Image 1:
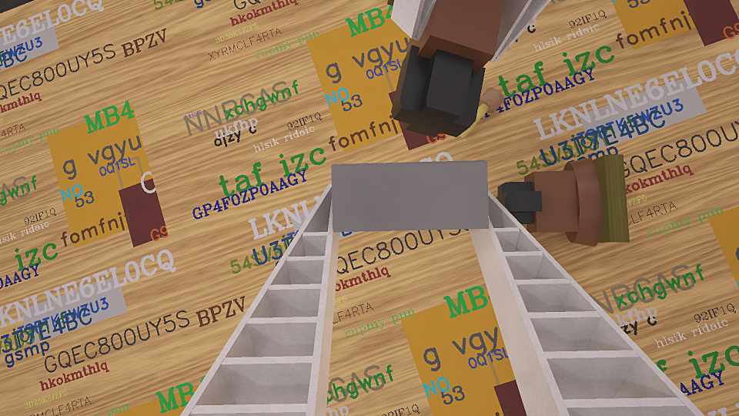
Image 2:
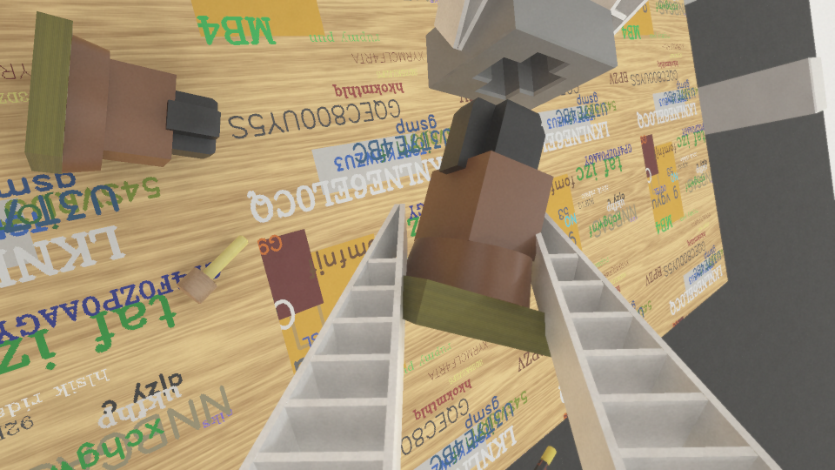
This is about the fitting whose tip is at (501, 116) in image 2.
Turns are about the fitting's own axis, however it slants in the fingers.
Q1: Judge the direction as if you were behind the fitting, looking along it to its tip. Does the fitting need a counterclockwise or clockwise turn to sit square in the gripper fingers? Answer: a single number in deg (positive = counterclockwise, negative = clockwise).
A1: 25
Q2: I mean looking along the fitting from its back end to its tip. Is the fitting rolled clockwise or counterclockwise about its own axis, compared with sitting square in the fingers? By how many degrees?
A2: 25° clockwise
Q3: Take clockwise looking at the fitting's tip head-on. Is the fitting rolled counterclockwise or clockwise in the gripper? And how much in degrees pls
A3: 25° counterclockwise
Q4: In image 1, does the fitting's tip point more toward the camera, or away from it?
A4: Toward
